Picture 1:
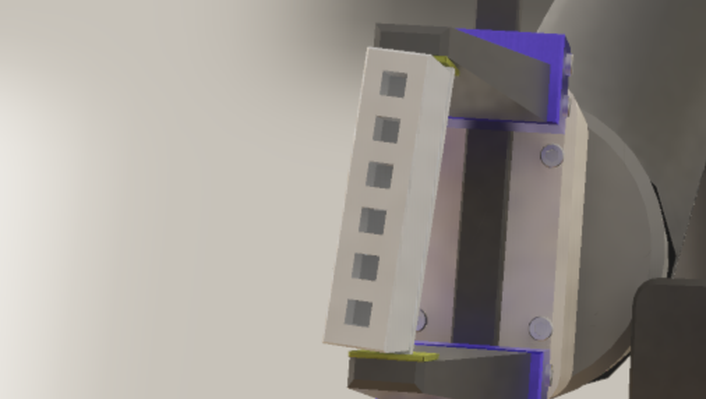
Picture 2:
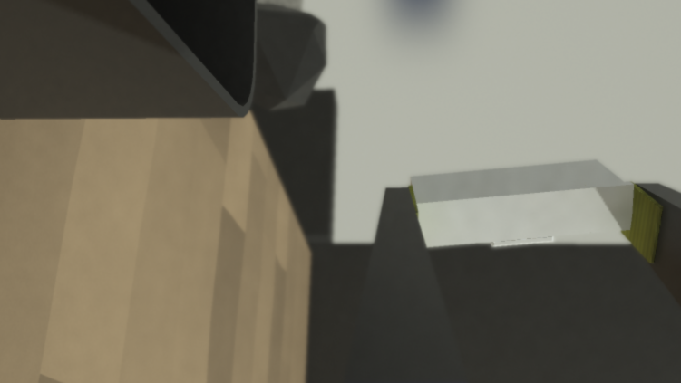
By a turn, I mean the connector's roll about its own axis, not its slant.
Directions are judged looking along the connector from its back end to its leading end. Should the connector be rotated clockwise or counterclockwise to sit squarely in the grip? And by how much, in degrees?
Clockwise, 4 deg

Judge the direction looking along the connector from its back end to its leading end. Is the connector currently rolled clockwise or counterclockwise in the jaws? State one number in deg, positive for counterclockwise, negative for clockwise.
4

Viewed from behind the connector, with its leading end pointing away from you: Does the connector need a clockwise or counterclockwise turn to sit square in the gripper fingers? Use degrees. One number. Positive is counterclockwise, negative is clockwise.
-4
